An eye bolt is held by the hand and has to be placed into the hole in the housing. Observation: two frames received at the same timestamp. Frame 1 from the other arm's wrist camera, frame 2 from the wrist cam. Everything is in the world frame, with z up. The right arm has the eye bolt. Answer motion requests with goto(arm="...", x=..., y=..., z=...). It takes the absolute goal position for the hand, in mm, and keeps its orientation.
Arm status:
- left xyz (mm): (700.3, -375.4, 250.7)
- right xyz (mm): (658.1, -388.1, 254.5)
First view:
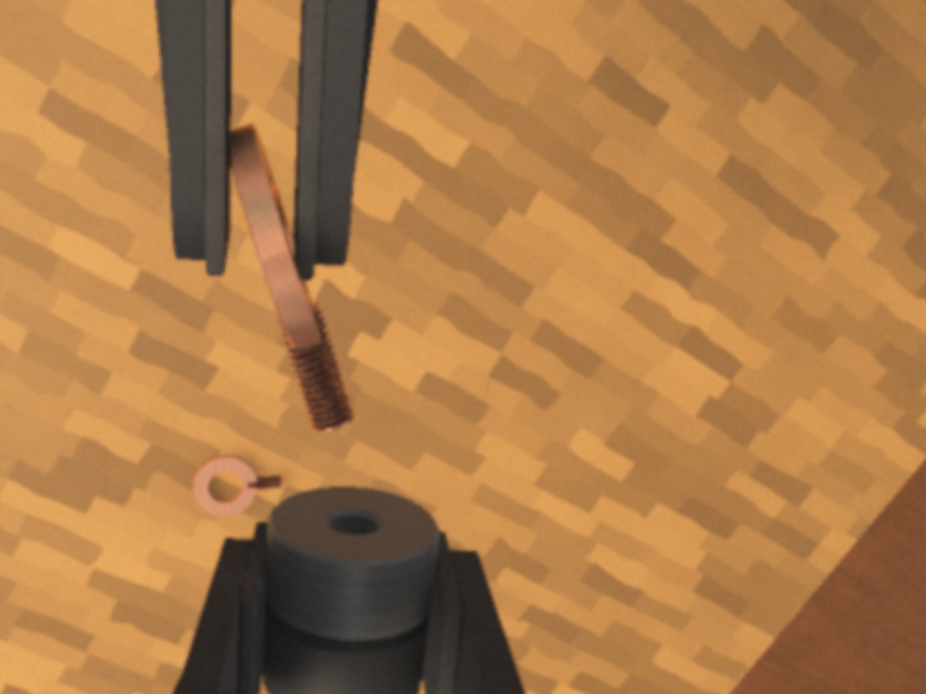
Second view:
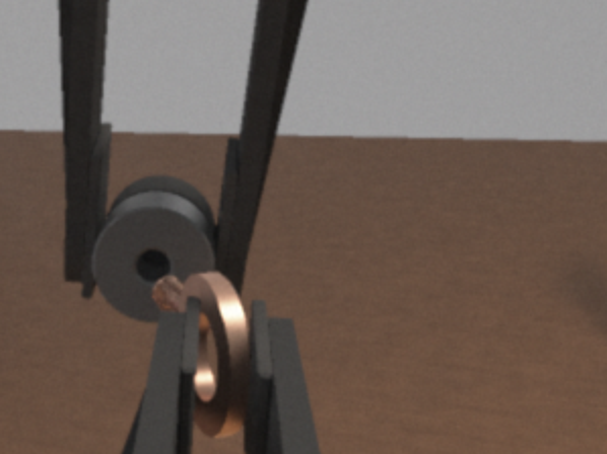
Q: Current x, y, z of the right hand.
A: (658.1, -388.1, 254.5)
